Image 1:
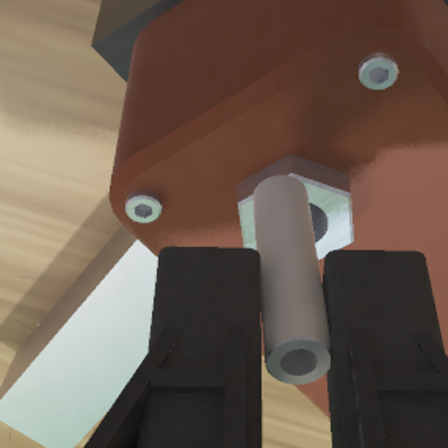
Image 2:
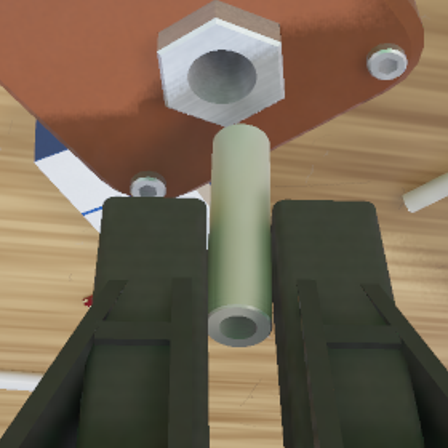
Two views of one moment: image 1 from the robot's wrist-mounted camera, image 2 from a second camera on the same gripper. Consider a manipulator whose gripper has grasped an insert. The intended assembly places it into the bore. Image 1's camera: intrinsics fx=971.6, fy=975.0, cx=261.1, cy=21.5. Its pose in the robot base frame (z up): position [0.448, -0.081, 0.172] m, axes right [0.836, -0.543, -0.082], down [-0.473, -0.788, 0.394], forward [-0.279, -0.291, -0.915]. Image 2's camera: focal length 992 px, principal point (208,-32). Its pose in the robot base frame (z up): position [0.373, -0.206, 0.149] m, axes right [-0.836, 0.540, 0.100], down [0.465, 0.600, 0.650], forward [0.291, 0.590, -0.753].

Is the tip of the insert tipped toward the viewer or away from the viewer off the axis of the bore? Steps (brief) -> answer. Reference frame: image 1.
Tip at (280,197)
20 mm back along its center line: (296,337)
If it were straight, that would be at (287,342)
The difference has a component of 4.6 px toward the viewer
At about 7.33 px/mm, that's 4.6 / 7.33 = 0.6 mm
Its rear end leans asin(0.6 / 20) = 2° that way, so its tip points away from the viewer
Final answer: Away
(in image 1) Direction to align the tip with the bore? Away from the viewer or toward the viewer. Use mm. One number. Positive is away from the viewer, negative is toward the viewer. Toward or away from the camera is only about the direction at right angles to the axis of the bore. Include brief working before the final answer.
Image 1: tip at (280,197), bore at (296,224)
Image 2: tip at (241,144), bore at (222,77)
Let g be the gap along the axis, d the offset away from image 1's camera, and s the offset to the right in image 1
s ≈ -1.7 mm
In image 1 it looks -3.1 mm out along the axis: 0.69 g + 0.73 d + 0.01 s = -3.1
In image 2 it looks 7.3 mm out along the axis: 0.63 g - 0.78 d + 0.03 s = 7.3
Solving: g = 3.0 mm, d = -7.0 mm
Final answer: 7.0
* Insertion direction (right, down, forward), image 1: [-0.02, -0.52, 0.85]
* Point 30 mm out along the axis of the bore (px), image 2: (225,309)
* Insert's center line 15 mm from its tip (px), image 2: (239,256)
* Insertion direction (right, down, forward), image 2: [0.00, -0.54, 0.84]
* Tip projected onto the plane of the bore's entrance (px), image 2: (240,126)
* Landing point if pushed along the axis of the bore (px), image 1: (279,179)
